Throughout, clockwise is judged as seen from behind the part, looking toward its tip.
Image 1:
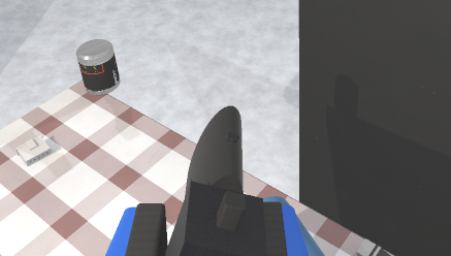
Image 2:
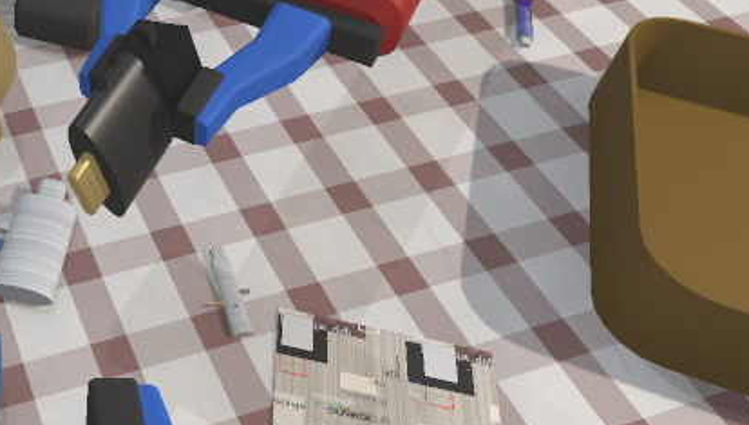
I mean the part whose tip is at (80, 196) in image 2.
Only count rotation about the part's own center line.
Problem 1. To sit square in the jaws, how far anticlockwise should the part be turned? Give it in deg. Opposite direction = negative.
18
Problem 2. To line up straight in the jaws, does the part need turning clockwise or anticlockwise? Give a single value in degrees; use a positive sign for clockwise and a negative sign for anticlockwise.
-18
